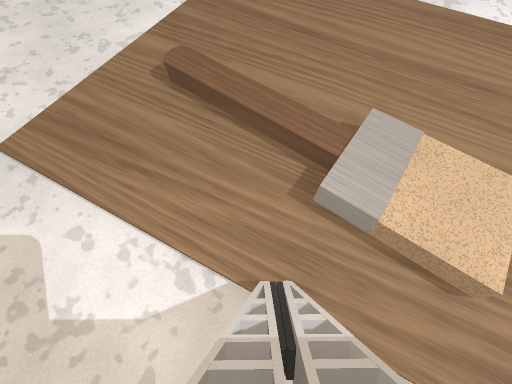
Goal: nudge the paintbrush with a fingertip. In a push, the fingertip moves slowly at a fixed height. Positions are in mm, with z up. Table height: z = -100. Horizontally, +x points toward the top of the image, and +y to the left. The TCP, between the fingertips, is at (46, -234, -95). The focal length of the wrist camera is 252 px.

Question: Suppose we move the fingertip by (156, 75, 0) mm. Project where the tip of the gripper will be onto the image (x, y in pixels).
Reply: (149, 34)

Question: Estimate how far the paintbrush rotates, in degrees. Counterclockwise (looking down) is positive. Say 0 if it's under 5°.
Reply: 0
